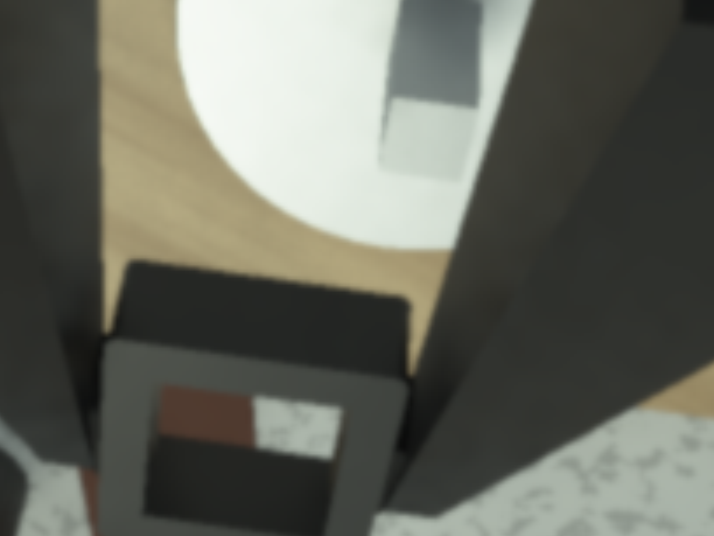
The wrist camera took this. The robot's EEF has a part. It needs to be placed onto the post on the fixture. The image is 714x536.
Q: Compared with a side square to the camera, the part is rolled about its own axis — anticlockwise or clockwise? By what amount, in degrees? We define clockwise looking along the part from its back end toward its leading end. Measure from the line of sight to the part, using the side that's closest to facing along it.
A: 0°
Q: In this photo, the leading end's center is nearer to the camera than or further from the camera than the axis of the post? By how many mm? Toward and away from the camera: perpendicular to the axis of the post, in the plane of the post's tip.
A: Nearer, 1 mm
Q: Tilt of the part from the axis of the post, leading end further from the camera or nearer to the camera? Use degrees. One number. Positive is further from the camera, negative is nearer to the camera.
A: 0
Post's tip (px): [427, 141]
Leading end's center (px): [254, 381]
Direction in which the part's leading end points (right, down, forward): [0.13, -0.77, 0.62]
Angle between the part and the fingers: 67°
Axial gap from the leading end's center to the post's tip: 40 mm
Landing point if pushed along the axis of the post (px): [294, 118]
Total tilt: 0°
